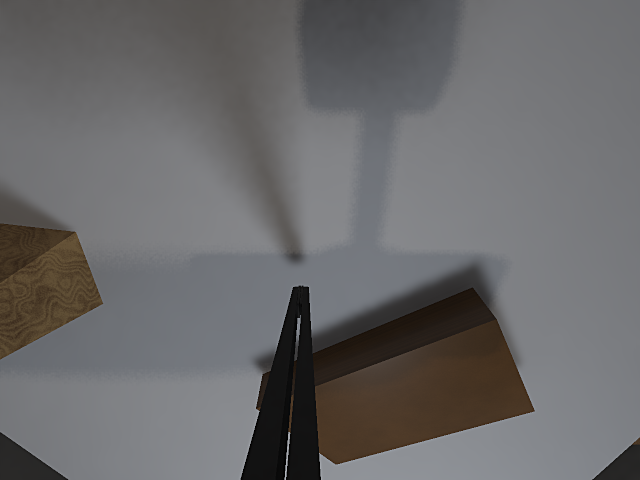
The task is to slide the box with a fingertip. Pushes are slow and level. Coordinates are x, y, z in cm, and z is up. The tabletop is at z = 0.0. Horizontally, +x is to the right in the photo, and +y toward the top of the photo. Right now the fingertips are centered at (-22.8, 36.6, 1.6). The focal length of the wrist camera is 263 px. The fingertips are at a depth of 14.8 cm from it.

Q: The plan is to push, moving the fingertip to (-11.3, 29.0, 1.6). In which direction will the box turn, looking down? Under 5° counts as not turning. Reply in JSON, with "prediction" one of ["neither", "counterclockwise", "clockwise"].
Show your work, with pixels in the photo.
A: The push goes from (301, 292) to (468, 372).
In the photo, it goes mostly right.
The center of mass is at (392, 391). Projected to the push's height, it's at (393, 395).
The push's line passes above the center of mass.
Pushing right, above the center of mass, turns it clockwise.
Answer: {"prediction": "clockwise"}

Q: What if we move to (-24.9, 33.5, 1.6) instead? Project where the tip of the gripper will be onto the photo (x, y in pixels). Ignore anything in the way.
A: (270, 329)

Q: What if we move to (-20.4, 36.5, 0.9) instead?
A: (343, 284)

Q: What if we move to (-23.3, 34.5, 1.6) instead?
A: (294, 318)

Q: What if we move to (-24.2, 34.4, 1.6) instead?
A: (280, 319)
